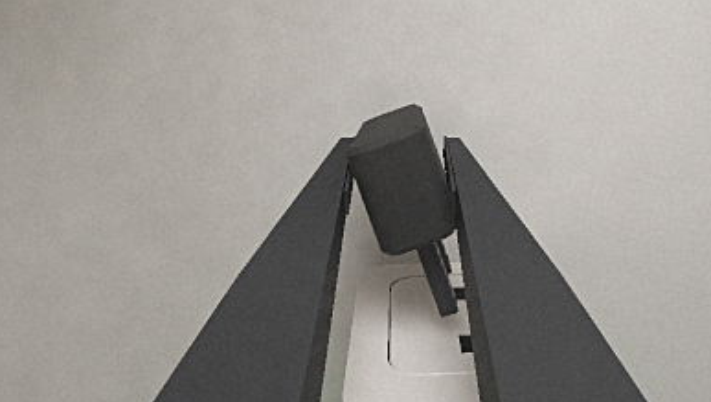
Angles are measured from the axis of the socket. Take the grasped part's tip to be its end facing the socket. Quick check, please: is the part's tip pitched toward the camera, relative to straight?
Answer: Yes
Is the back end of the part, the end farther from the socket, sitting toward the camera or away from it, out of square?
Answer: Away from it
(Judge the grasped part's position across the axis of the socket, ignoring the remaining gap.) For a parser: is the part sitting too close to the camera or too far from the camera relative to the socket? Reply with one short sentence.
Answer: It is too far from the camera.
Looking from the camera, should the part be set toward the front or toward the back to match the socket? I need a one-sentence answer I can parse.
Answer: It should be set toward the front.
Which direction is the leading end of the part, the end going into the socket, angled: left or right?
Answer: right
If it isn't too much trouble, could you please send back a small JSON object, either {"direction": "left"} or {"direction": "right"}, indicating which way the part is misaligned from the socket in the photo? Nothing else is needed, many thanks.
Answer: {"direction": "left"}
